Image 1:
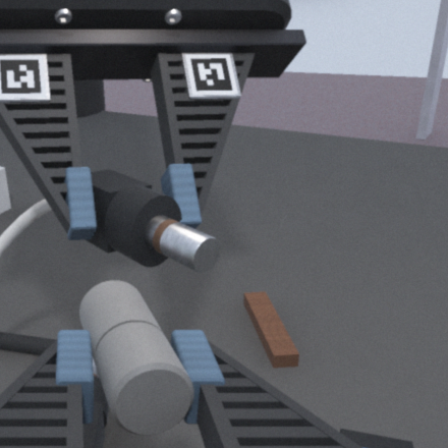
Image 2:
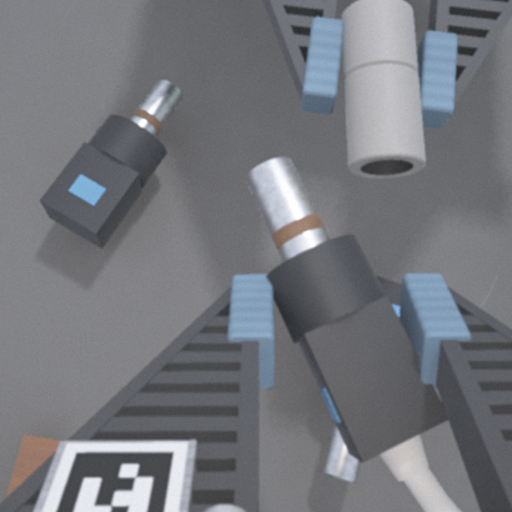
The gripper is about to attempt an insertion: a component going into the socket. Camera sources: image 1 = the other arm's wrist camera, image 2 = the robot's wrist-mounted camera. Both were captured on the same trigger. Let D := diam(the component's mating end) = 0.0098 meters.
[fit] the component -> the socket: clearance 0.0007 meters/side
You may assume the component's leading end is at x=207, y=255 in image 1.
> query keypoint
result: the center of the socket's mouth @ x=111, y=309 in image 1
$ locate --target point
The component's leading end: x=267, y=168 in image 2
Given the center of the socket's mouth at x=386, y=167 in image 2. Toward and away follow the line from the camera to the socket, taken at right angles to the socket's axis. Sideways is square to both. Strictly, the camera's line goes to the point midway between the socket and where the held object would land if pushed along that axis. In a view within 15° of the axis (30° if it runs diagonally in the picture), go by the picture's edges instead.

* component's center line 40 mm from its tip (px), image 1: x=113, y=211
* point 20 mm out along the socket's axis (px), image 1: x=96, y=276
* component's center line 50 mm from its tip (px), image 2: x=387, y=419
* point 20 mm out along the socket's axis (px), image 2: x=392, y=261
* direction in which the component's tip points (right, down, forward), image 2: [-0.41, -0.86, 0.31]
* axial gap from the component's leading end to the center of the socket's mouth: 4 mm
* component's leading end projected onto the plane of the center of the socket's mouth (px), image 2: x=267, y=150
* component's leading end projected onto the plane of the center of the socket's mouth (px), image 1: x=212, y=261
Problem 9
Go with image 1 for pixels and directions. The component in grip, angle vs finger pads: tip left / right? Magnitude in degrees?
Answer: right, 24°
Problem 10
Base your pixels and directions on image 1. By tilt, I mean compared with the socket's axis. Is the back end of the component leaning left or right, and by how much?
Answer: Left, 19°
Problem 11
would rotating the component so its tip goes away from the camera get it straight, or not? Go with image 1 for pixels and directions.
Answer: no
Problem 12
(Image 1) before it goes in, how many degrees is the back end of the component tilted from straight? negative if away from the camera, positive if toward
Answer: +15°
